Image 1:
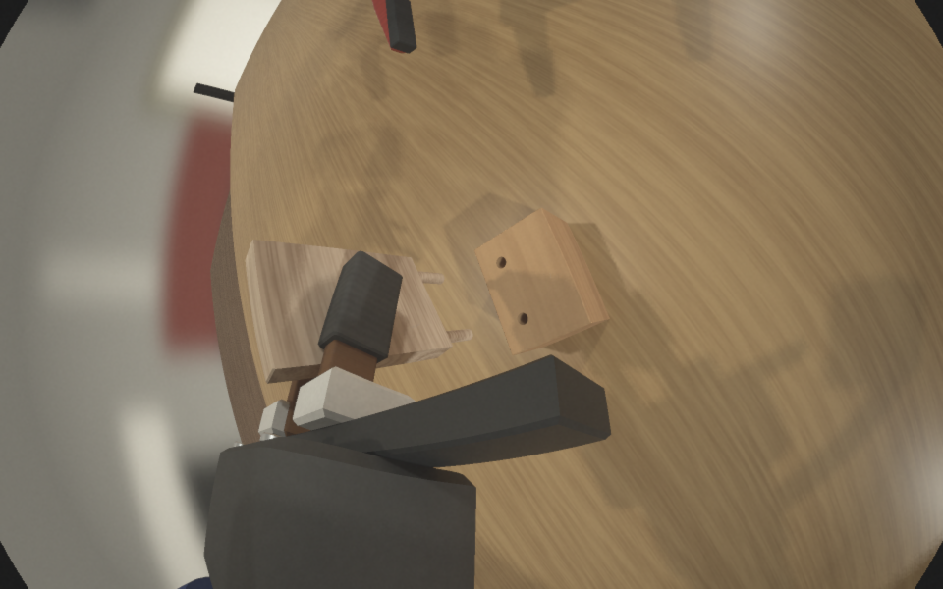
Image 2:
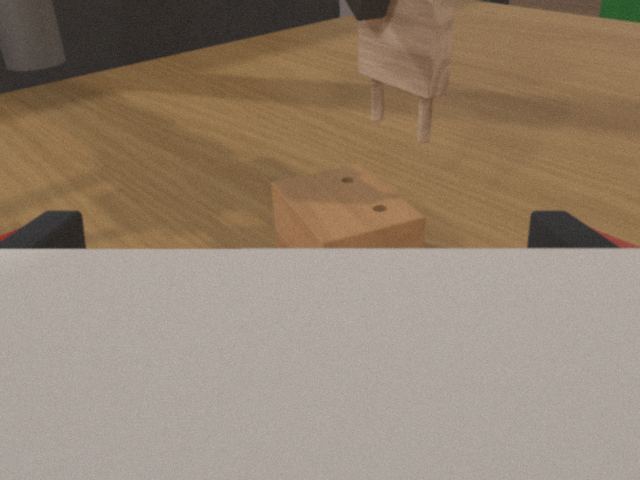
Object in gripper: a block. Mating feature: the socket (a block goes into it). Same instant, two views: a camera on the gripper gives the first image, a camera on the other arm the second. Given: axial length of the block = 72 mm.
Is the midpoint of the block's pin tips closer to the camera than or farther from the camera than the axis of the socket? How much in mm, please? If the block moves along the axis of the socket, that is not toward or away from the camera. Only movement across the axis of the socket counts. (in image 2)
Farther, 7.0 mm
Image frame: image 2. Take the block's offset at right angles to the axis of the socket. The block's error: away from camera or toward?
Away from the camera.
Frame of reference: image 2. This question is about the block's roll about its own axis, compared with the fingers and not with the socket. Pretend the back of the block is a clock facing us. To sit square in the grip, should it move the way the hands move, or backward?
It should move the way the hands move, 10°.
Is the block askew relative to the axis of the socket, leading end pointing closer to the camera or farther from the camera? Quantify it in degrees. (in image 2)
0°
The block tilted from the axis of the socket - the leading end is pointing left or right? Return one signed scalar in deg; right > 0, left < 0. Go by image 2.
-1
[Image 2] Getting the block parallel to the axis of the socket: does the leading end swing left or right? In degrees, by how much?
Right, 1°
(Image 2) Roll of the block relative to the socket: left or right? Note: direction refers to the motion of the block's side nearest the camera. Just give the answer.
Right
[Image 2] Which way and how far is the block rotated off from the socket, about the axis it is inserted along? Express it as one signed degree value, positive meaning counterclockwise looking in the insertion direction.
+10°
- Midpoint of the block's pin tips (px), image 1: [454, 305]
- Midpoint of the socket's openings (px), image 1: [511, 290]
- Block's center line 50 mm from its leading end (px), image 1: [333, 306]
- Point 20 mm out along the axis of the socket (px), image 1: [482, 288]
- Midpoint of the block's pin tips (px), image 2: [399, 130]
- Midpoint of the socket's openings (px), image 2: [363, 193]
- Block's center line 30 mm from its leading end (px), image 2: [402, 38]
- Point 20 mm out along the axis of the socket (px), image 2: [362, 138]
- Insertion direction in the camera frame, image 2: [0.05, 0.86, 0.51]
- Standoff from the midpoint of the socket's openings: 19.9 mm
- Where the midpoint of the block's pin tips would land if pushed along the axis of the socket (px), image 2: [398, 184]
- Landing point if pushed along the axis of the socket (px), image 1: [485, 305]
